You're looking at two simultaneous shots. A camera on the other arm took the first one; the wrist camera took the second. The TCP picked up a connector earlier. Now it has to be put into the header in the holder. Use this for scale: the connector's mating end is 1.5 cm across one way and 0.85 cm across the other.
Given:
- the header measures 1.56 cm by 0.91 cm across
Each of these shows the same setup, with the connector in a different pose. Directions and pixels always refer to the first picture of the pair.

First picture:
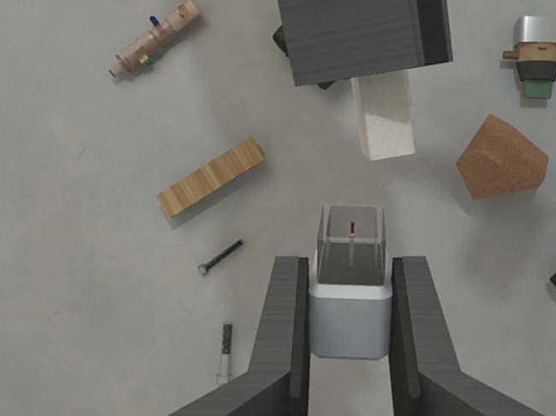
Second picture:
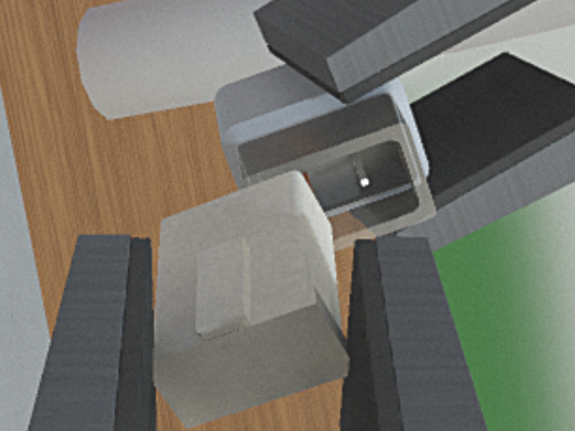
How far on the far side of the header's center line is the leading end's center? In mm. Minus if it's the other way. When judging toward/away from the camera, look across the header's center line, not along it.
9.7
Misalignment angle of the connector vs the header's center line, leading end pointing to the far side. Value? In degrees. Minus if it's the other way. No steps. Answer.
-8
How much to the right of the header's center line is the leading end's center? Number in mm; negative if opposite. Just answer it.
6.3
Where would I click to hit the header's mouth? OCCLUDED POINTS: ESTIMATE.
(352, 220)
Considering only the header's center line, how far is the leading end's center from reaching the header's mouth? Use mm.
10.5 mm

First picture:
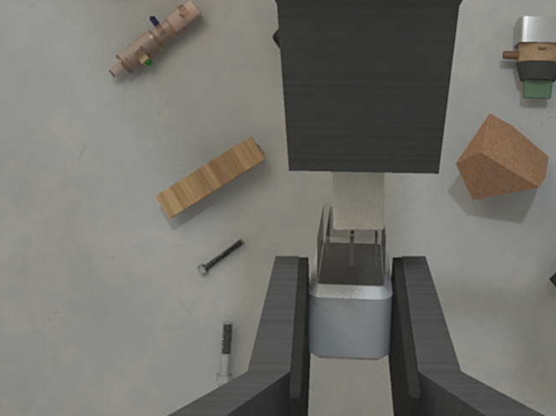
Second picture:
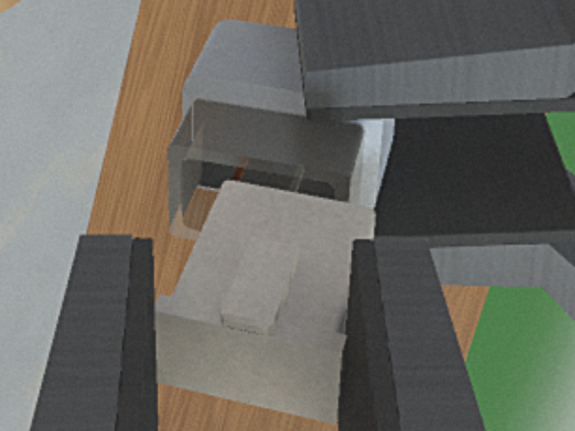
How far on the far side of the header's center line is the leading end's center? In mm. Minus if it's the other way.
-4.8
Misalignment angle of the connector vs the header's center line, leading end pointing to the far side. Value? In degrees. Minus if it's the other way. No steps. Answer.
-1
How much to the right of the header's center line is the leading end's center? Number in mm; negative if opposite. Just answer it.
1.2
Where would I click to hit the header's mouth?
(352, 220)
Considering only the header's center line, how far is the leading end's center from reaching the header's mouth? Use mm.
3.0 mm

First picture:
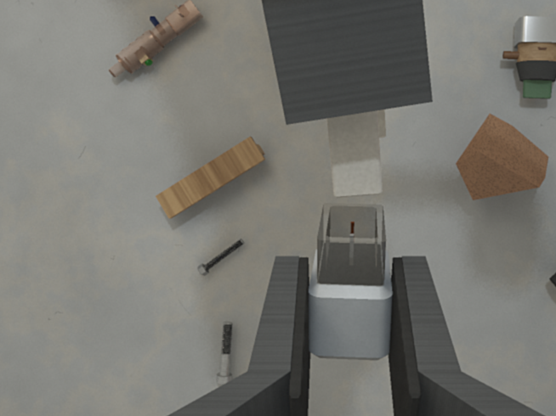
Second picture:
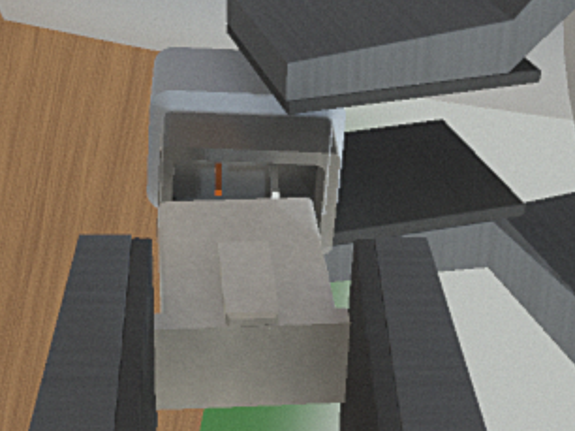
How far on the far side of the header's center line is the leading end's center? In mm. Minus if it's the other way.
1.4
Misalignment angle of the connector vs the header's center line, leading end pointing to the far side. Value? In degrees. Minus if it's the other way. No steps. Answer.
4
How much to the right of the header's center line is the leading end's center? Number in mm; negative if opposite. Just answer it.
0.6
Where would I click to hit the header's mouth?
(352, 220)
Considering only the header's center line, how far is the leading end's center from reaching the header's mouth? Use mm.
7.5 mm

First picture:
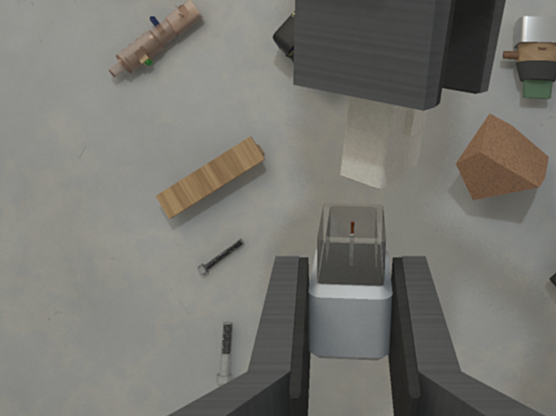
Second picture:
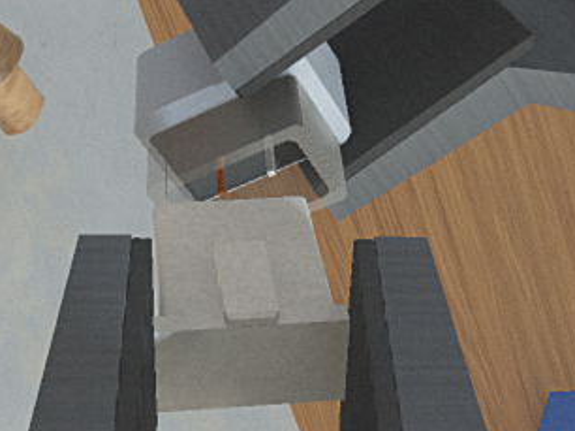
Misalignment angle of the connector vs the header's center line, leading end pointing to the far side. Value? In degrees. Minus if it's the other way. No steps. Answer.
7
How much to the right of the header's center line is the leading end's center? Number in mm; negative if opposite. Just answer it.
4.7
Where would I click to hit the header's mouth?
(352, 220)
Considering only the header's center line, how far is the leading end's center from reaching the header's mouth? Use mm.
10.0 mm

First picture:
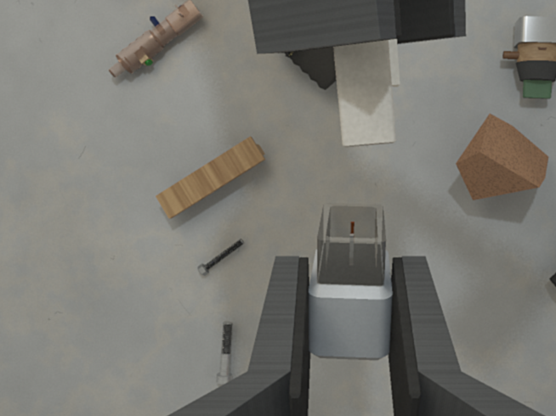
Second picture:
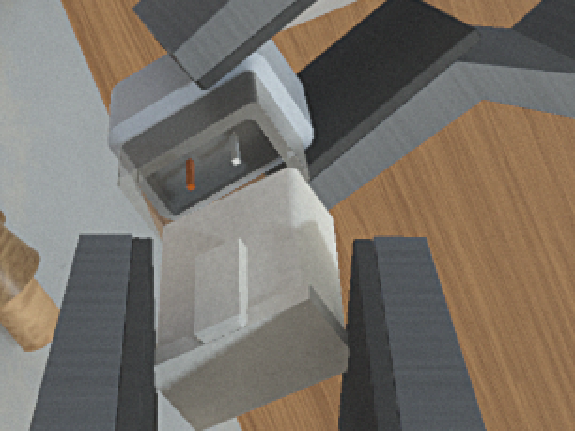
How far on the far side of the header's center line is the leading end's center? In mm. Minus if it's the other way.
-4.9
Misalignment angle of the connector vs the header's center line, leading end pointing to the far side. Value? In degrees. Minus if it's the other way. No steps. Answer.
-7
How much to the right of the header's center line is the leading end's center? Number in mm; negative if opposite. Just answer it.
2.6
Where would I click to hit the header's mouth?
(352, 220)
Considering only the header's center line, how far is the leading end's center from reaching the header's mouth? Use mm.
16.9 mm
